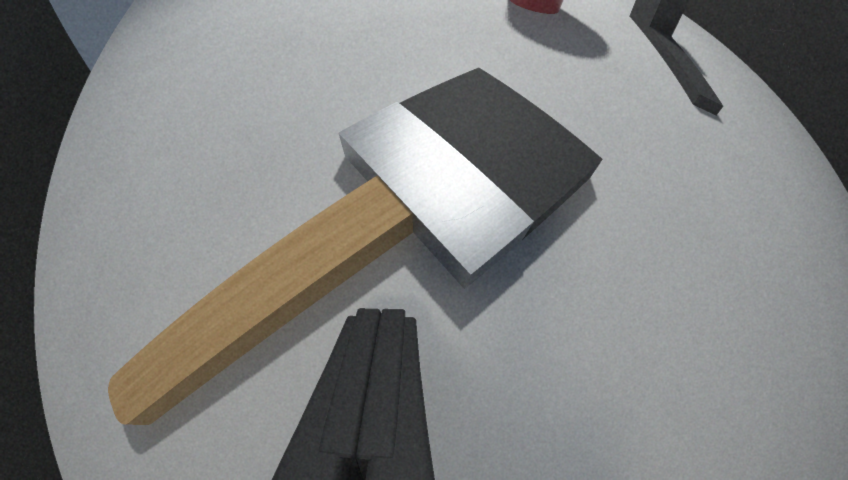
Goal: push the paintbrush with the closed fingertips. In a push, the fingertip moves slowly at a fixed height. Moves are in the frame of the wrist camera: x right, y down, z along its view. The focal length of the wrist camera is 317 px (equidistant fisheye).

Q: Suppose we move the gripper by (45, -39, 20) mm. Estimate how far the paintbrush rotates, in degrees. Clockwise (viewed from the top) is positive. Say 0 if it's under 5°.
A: -23

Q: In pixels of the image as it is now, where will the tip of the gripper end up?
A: (527, 197)
